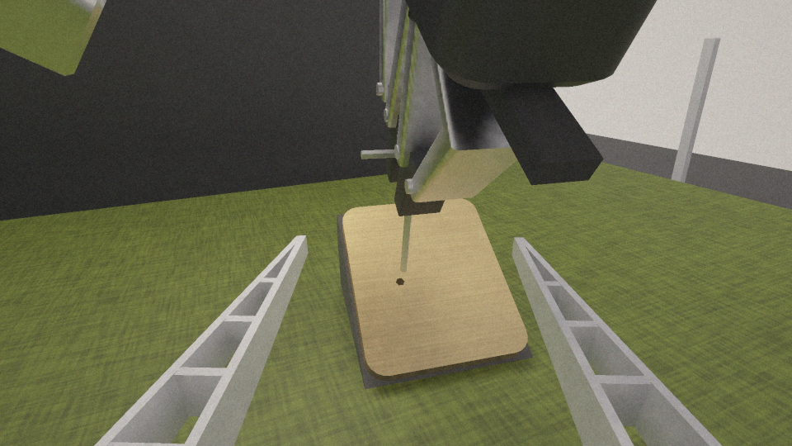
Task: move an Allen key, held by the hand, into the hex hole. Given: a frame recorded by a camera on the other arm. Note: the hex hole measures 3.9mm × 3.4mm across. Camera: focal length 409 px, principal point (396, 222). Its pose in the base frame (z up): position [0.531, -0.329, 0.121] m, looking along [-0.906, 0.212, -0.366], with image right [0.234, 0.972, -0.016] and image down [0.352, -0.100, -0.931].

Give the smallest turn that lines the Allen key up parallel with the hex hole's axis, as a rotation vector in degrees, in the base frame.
[1, 20, -1]
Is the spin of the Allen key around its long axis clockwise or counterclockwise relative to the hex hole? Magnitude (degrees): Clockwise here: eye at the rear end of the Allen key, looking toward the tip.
Can't tell exactly from this view: somewhere between 21° clockwise and 17° counterclockwise. I'd look again from closer, or from another side.
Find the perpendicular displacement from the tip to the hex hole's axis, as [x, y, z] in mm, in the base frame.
[0.0, -0.3, 0.0]
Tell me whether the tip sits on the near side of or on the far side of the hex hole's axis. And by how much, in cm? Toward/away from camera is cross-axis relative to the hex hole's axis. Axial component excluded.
0.0 cm
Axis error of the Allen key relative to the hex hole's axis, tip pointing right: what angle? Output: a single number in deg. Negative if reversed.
7
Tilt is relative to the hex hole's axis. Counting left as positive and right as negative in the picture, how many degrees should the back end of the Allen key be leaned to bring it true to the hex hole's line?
-7°
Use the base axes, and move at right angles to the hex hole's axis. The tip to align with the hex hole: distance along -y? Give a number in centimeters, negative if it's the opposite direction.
0.0
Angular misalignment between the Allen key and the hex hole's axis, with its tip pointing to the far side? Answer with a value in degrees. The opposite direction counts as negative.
-19
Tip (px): (403, 270)
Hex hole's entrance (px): (400, 281)
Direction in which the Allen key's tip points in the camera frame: [-0.06, 0.84, 0.53]
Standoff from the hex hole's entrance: 1.0 cm
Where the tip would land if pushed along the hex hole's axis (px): (400, 281)
